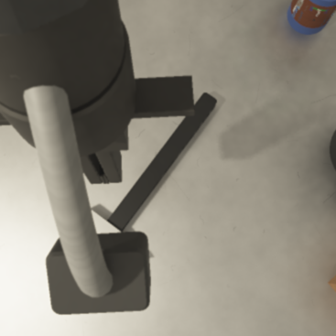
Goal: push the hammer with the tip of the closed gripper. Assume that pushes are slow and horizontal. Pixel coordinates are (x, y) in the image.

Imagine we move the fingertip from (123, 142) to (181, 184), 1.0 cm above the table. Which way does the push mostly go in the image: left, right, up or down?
right

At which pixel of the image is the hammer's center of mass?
(113, 223)

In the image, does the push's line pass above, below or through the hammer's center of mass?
Above it

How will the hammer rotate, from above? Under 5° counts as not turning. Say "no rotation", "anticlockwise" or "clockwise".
clockwise
